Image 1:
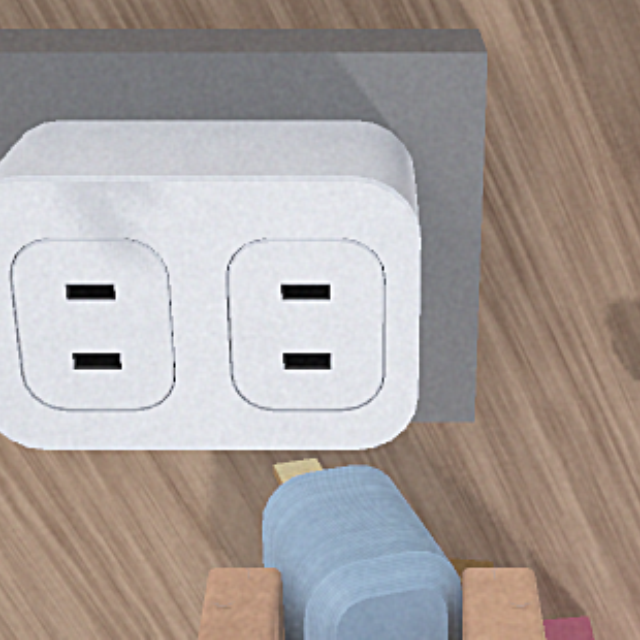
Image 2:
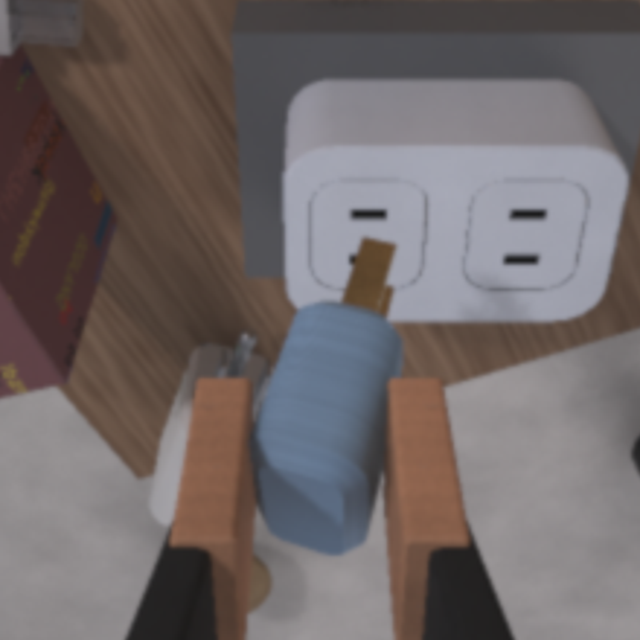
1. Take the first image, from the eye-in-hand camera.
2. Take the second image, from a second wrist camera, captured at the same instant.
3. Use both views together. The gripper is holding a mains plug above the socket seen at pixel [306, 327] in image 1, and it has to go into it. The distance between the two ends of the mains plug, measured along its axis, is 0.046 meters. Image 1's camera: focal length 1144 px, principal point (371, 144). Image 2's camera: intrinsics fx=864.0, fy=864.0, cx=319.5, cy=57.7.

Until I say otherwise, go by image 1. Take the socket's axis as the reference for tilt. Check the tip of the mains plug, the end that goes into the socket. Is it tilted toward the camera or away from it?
Away from it

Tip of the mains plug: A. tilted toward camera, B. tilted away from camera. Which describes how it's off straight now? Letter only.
B

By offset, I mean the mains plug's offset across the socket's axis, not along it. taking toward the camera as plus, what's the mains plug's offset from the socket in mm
-15.5 mm

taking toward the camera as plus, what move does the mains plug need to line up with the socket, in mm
+15.5 mm

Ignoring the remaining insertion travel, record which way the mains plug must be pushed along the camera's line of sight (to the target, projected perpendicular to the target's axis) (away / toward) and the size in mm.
Toward, 15.5 mm

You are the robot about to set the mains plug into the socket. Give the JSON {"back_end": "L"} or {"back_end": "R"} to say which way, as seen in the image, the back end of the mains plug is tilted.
{"back_end": "R"}
